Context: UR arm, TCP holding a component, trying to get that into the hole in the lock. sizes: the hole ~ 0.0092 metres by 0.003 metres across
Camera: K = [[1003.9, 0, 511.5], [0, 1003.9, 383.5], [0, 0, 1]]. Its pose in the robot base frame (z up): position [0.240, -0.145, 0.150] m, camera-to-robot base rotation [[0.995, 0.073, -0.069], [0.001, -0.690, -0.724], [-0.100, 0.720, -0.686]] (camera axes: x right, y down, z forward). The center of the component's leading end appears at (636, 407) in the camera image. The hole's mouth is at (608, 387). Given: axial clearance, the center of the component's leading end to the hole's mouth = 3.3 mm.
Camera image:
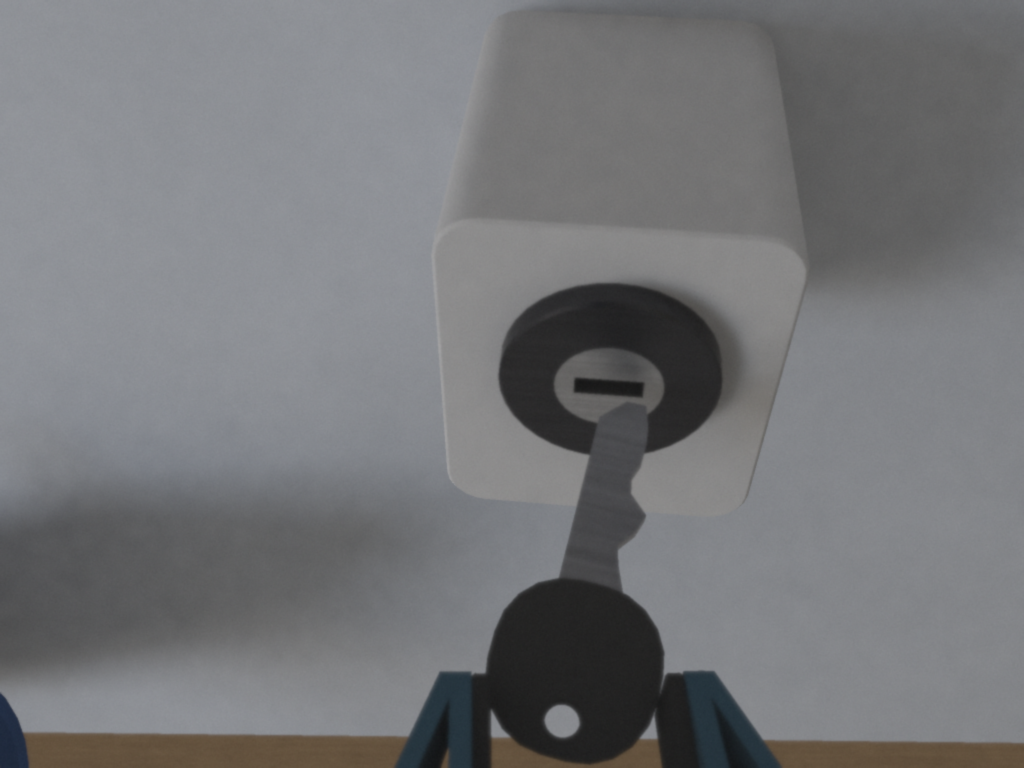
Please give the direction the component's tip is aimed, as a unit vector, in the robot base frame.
[0.16, 0.29, -0.94]
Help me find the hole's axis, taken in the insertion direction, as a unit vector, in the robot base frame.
[0.00, 0.00, -1.00]
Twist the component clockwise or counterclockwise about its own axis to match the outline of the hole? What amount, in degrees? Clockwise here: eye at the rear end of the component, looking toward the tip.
counterclockwise, 2°
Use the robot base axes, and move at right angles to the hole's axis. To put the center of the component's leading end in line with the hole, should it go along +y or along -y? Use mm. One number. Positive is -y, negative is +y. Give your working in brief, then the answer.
Move right ≈ -3.6 mm, along [1.00, 0.06, 0.00]
Move farther from the camera ≈ -0.1 mm, along [0.06, -1.00, 0.00]
y: -3.6 × 0.06 + -0.1 × -1.0 = -0.1 mm
So: 0.1
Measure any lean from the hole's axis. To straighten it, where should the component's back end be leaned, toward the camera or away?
It should be leaned toward the camera.
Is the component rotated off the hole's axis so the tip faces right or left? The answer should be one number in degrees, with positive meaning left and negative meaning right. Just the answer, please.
-10
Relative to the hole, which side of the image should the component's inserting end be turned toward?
Left
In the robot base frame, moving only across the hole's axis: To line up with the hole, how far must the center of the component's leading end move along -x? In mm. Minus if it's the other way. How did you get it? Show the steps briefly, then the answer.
Move right ≈ -3.6 mm, along [1.00, 0.06, 0.00]
Move farther from the camera ≈ -0.1 mm, along [0.06, -1.00, 0.00]
x: -3.6 × 1.0 + -0.1 × 0.06 = -3.6 mm
So: 3.6
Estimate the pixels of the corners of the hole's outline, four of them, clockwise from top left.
(574, 376), (644, 382), (642, 397), (573, 392)
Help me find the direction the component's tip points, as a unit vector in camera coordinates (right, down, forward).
[0.26, -0.87, 0.43]
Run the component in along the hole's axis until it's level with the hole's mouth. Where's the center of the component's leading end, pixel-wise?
(636, 388)
